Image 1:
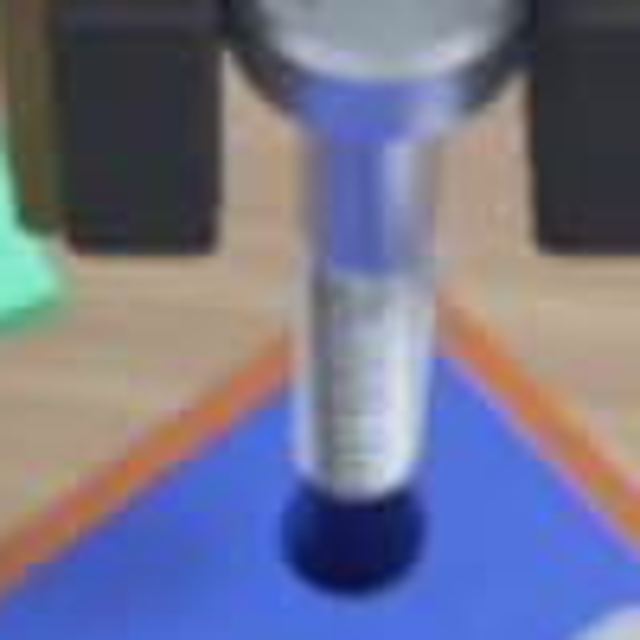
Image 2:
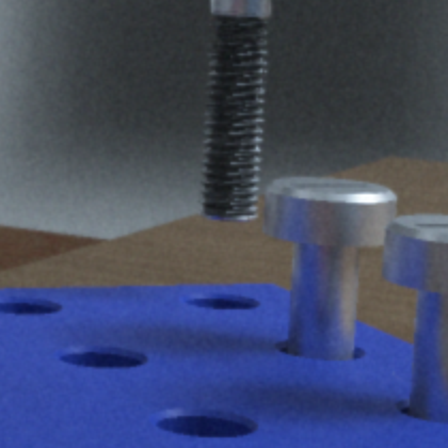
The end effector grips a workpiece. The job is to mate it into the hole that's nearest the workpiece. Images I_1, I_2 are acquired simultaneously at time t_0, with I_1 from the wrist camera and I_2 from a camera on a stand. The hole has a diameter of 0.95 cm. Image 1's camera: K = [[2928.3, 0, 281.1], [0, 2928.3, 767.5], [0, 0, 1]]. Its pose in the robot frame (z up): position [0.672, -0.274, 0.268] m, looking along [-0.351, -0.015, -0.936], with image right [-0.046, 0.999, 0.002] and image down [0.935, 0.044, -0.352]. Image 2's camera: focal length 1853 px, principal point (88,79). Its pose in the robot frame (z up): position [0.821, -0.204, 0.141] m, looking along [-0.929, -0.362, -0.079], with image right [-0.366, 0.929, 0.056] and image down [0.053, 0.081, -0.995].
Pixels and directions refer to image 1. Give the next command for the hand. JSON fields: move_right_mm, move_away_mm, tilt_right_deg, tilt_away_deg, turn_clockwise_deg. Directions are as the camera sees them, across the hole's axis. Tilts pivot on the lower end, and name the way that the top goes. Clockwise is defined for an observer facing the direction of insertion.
{"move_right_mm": -0.2, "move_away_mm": -0.5, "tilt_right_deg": 0, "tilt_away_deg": 0, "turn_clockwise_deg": 0}
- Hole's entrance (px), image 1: (348,527)
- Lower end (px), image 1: (355,443)
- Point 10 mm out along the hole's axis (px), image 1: (351,459)
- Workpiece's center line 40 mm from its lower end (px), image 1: (374,68)
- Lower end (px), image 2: (227,216)
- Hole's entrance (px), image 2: (219,301)
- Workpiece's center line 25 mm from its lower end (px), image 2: (239,26)
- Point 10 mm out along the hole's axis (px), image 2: (224,225)
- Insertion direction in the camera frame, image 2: [-0.06, 1.00, 0.08]
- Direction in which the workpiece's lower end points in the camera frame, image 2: [-0.06, 1.00, 0.07]
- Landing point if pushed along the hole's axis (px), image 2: (222,300)
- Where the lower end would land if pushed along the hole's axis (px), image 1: (351,520)

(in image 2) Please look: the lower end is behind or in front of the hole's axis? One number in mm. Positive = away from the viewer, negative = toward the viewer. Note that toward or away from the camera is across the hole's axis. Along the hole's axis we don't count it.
0.5

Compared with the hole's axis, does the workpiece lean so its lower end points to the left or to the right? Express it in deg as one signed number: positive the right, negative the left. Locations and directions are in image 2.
0.0
